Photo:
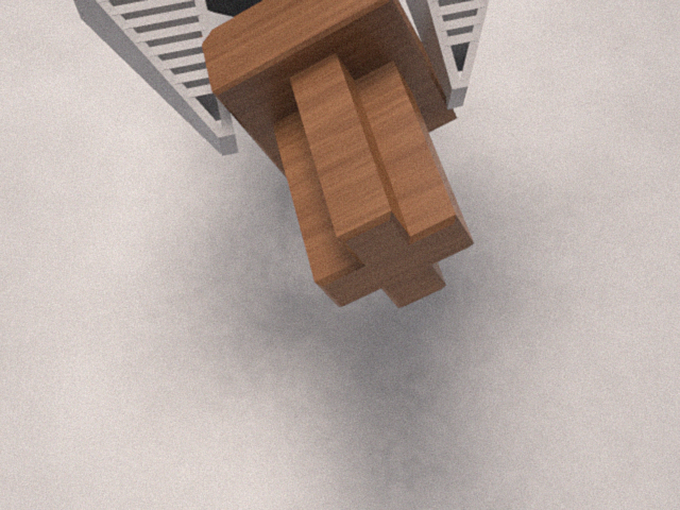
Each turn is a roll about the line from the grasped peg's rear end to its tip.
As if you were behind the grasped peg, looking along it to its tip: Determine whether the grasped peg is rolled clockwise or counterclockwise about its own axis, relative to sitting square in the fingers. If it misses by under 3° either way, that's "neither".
clockwise

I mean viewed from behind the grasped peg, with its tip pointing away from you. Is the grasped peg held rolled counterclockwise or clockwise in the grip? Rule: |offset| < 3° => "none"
clockwise

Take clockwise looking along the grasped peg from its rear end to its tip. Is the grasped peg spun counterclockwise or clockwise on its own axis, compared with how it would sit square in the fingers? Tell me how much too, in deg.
23° clockwise

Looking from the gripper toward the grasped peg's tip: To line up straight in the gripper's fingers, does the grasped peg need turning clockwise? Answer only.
no
